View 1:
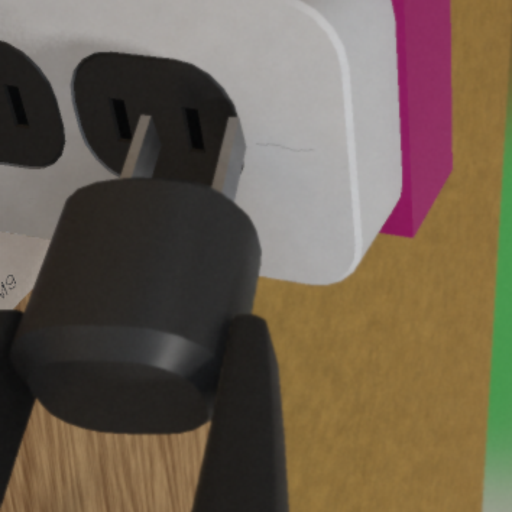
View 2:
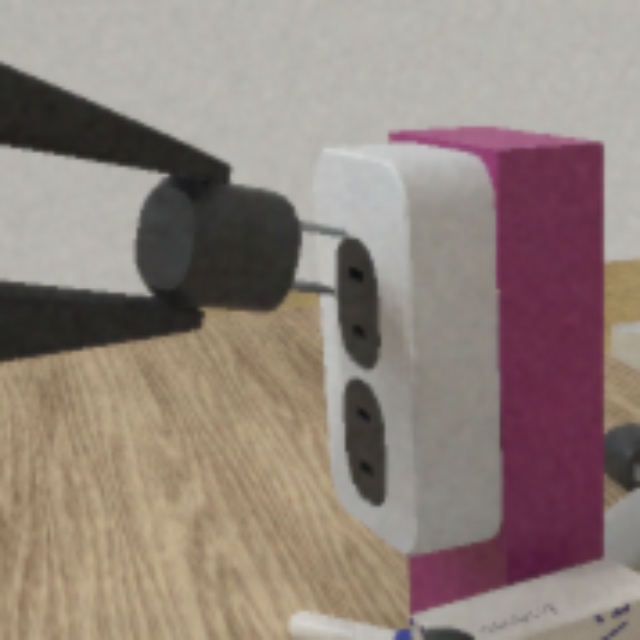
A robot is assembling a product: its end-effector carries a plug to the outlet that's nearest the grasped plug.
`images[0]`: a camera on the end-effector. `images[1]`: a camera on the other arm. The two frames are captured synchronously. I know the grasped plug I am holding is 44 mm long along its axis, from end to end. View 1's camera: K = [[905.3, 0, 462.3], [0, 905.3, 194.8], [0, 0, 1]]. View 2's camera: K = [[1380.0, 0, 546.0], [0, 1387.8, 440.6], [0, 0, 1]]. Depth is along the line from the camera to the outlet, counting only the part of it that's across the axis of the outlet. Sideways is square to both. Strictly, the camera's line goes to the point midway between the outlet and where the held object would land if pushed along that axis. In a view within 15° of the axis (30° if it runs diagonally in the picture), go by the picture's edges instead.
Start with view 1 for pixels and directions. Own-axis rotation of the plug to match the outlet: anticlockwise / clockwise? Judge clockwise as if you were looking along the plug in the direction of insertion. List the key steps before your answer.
Across its tip, its midline runs from [146, 128] to [243, 130]
Matched to the outlet, that would run from [147, 130] to [242, 128]
So it's rolled about 4° clockwise
Answer: Anticlockwise
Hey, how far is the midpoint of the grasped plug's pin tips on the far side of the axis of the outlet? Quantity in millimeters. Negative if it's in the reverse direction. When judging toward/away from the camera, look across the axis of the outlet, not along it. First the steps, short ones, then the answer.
View 1: tip at [195, 129], outlet at [156, 125]
View 2: tip at [332, 260], outlet at [357, 303]
Let g be the gap along the axis, d the offset away from view 1's camera, and s the offset downward in view 1
s ≈ 4.1 mm
In view 1 it looks -3.7 mm out along the axis: 0.69 g + 0.73 d - 0.01 s = -3.7
In view 2 it looks 4.1 mm out along the axis: 0.93 g - 0.17 d - 0.33 s = 4.1
Solving: g = 4.2 mm, d = -9.0 mm
Answer: -9.0
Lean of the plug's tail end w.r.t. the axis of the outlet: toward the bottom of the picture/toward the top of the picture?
Down
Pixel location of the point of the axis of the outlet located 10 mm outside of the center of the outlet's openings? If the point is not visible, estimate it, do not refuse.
[119, 155]
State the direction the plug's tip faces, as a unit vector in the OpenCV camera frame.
[0.01, -0.77, 0.64]
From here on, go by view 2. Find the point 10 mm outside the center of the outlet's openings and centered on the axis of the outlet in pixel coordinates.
[314, 309]
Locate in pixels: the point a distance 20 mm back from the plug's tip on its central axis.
[260, 250]
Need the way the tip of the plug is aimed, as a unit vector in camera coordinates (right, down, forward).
[0.63, 0.00, 0.78]
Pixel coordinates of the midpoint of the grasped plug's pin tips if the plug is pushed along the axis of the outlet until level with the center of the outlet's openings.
[350, 258]
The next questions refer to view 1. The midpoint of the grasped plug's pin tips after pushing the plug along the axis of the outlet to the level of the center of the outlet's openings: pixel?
[209, 117]
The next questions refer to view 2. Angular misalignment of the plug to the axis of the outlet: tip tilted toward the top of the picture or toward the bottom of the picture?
Down
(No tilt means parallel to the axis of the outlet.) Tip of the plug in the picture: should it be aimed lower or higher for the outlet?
higher
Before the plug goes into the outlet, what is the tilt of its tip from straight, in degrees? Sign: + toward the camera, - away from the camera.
-22°
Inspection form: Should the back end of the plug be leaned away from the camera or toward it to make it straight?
The back end should be leaned 22° away from the camera.
